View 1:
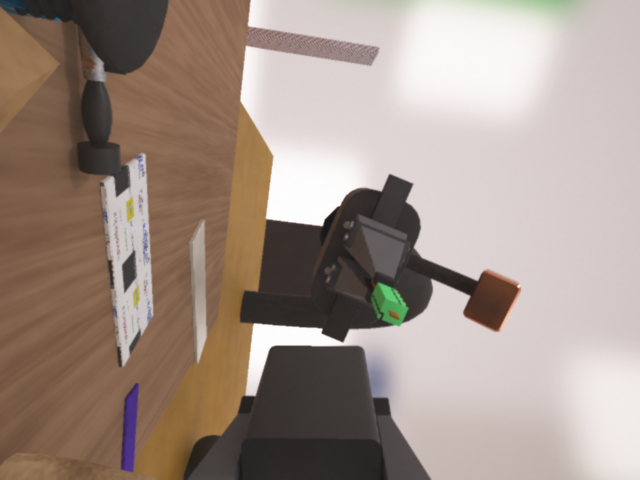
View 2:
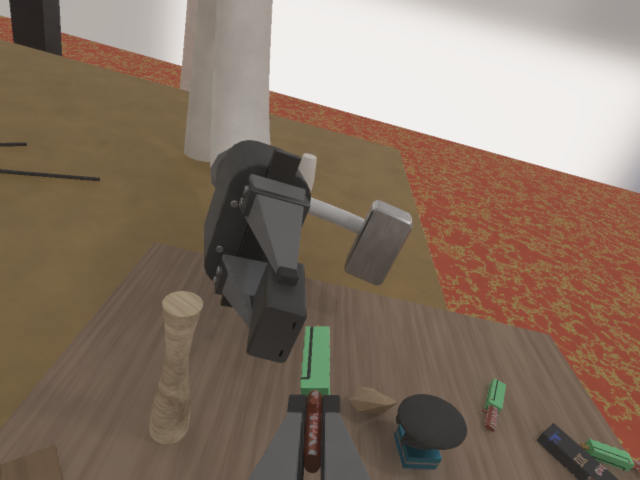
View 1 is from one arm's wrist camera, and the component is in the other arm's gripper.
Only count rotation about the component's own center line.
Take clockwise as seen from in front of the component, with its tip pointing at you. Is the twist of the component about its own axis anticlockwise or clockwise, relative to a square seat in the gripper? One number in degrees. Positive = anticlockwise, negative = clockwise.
0.0
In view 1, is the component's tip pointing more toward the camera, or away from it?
Toward
